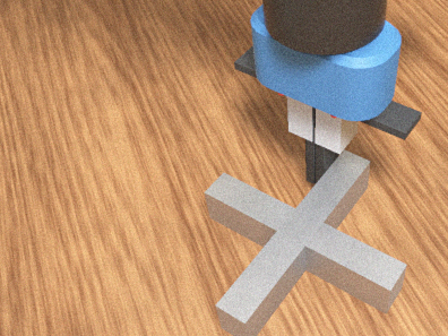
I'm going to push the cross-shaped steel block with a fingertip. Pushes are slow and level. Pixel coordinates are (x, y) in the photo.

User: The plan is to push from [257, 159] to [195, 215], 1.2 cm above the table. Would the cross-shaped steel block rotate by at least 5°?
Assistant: Yes.
